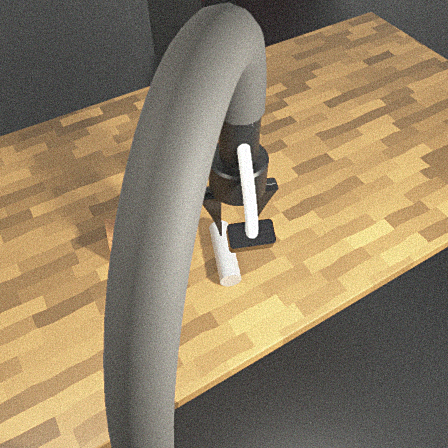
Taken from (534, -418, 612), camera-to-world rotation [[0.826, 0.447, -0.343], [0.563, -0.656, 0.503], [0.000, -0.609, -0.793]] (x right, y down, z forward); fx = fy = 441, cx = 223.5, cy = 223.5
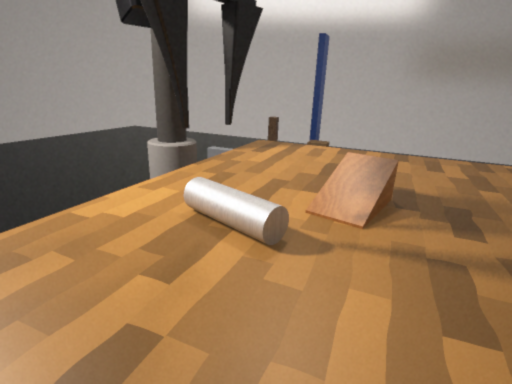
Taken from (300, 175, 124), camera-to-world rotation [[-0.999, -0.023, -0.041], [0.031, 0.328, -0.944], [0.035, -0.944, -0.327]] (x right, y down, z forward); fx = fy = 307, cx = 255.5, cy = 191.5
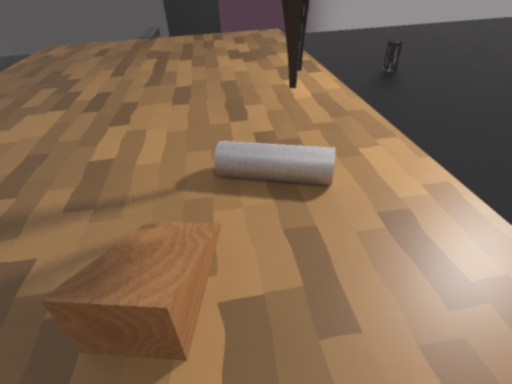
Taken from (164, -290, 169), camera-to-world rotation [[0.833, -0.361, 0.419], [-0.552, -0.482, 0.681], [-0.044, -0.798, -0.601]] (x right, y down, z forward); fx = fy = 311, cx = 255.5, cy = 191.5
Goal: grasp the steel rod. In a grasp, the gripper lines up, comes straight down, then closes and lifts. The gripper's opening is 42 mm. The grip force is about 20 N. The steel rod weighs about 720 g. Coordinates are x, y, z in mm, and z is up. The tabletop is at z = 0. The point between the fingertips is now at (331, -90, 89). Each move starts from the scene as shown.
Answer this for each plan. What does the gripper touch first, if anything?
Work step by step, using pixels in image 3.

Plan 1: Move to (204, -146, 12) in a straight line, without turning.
Path of the gripper's tip: (295, 78) to (197, 254)
Height above the table: 89 mm to 12 mm
After 135 mm, a finger hits the wedge at (204, 248).
Answer: The wedge

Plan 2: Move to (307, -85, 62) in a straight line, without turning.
Path of the gripper's tip: (295, 78) to (268, 116)
Height above the table: 89 mm to 62 mm
Nothing is in the way.
Answer: Nothing

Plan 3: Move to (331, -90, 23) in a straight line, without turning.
Path of the gripper's tip: (295, 78) to (293, 150)
Height above the table: 89 mm to 23 mm
After 58 mm, a finger hits the steel rod at (294, 153).
Answer: The steel rod

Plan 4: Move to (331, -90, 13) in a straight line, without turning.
Path of the gripper's tip: (295, 78) to (293, 159)
Height above the table: 89 mm to 13 mm
After 59 mm, a finger hits the steel rod at (293, 154).
Answer: The steel rod
